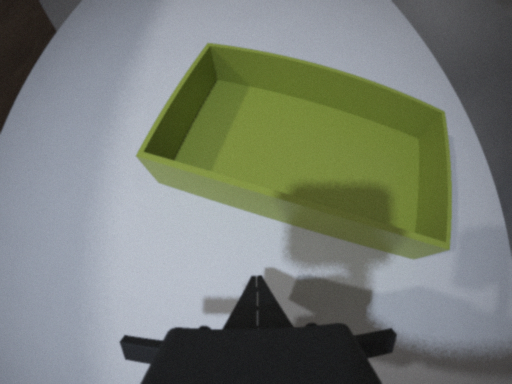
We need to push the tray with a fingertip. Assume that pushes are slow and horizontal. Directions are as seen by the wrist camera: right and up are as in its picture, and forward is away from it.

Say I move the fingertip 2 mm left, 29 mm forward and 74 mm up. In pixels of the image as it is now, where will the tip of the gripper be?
(253, 158)

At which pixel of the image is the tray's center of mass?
(310, 145)

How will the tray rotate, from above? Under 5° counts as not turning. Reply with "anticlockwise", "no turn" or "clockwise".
clockwise
